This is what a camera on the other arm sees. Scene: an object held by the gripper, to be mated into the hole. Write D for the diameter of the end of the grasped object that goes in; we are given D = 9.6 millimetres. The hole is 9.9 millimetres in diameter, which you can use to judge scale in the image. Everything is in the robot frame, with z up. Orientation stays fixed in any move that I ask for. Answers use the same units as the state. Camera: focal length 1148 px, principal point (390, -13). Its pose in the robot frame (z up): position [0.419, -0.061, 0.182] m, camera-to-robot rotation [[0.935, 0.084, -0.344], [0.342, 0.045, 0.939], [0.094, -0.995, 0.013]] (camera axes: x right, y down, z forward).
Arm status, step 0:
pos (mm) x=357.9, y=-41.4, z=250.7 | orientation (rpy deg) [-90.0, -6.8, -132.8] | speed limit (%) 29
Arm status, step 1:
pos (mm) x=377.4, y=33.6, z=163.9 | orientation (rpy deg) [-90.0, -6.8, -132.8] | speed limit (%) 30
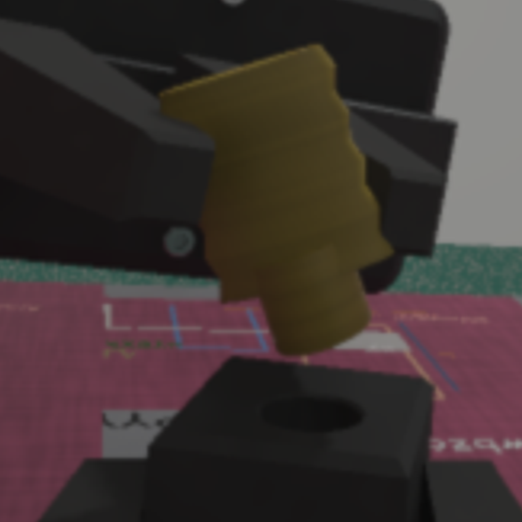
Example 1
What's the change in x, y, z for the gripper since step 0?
x=19.5, y=75.0, z=-86.8
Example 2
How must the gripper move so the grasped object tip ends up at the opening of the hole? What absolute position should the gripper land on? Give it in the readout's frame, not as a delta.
x=376.0, y=35.4, z=155.9
